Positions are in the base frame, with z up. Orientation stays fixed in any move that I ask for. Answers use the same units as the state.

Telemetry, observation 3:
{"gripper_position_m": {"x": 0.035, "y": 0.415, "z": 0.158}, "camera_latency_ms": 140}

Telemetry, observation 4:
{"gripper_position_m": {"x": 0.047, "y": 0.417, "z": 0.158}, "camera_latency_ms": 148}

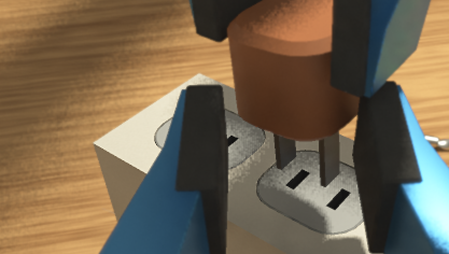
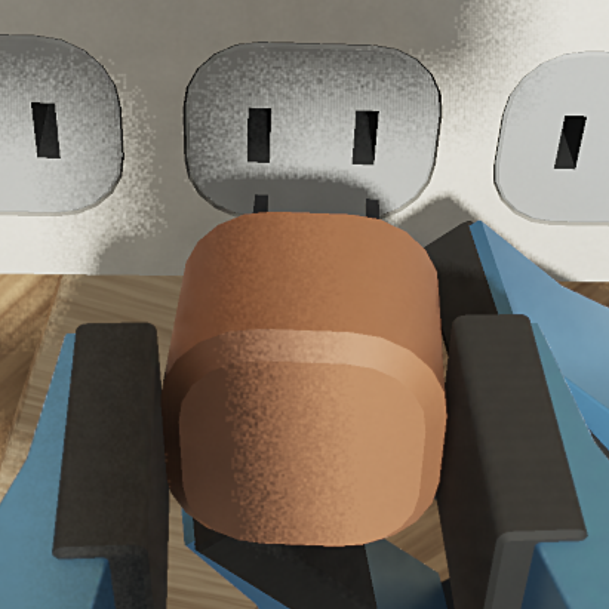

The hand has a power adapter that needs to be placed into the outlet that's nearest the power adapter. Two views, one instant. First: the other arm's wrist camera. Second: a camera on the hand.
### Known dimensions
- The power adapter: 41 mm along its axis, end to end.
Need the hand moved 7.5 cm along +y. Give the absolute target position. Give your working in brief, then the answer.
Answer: Now at {"x": 0.047, "y": 0.417, "z": 0.158}
Move by {"x": 0.000, "y": 0.075, "z": 0.000}
x: 0.047 + 0.000 = 0.047
y: 0.417 + 0.075 = 0.492
z: 0.158 + 0.000 = 0.158
So: {"x": 0.047, "y": 0.492, "z": 0.158}
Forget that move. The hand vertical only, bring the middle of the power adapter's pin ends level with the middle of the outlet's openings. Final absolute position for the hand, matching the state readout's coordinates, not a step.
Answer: {"x": 0.047, "y": 0.417, "z": 0.148}
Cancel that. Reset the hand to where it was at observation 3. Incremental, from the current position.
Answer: {"x": -0.012, "y": -0.002, "z": 0.000}
